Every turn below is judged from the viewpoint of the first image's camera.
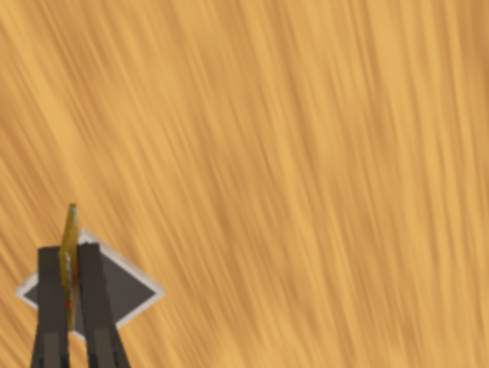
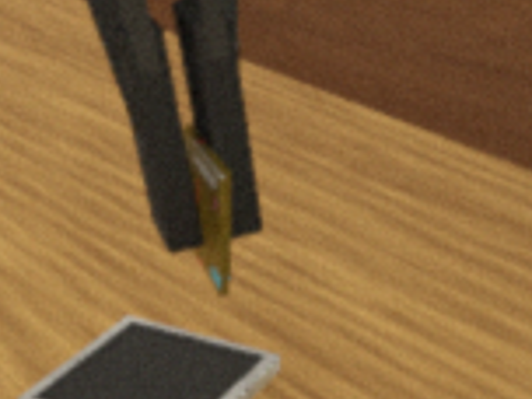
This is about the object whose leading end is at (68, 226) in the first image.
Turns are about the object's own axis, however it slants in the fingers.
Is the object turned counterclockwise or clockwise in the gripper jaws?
clockwise
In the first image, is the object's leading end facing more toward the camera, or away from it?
toward
